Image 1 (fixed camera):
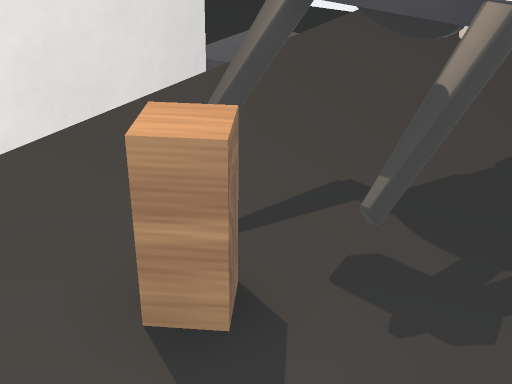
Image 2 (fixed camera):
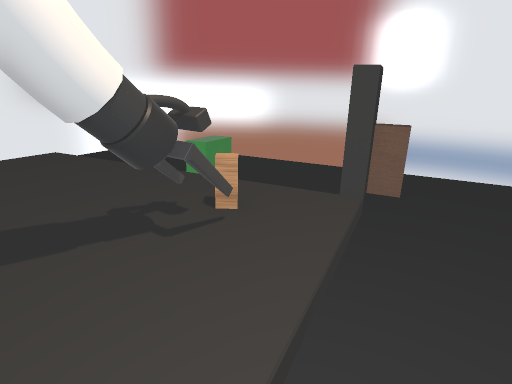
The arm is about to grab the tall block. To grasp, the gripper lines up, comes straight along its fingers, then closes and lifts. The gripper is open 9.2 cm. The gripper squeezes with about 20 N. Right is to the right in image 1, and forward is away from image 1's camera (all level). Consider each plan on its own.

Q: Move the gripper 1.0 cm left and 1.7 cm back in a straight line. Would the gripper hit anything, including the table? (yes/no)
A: no

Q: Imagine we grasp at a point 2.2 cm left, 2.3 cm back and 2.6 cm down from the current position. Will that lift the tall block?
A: No.

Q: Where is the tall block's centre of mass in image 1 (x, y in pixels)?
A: [189, 218]

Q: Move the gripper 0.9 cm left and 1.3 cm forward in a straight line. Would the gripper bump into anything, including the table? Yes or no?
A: No

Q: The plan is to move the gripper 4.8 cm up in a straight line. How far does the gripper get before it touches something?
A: All the way

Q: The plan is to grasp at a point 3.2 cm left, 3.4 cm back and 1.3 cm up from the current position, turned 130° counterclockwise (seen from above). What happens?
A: It's held firmly, and lifts cleanly.
